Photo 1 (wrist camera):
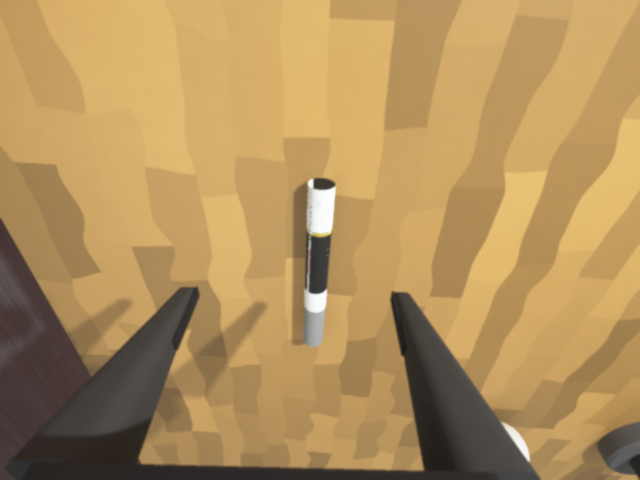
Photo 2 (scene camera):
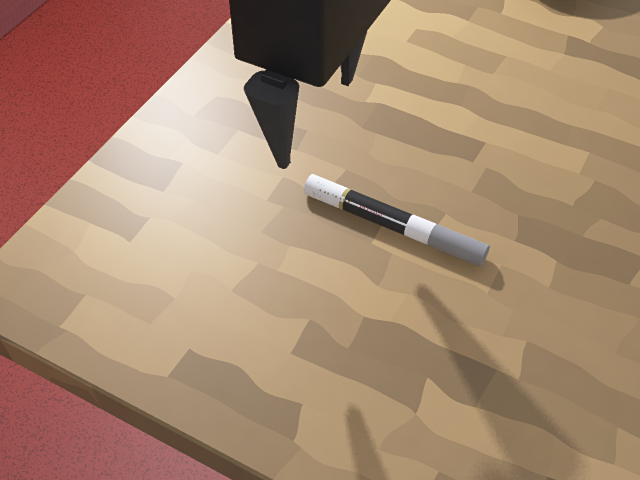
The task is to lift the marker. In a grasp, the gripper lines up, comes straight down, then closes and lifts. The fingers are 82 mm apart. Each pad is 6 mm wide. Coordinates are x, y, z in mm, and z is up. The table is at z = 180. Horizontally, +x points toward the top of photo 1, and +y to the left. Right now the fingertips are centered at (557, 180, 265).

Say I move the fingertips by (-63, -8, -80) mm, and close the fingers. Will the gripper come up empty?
No

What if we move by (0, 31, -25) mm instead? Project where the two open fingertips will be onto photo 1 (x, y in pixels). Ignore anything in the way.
(149, 253) and (318, 258)

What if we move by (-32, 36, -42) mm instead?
(170, 278) and (311, 282)
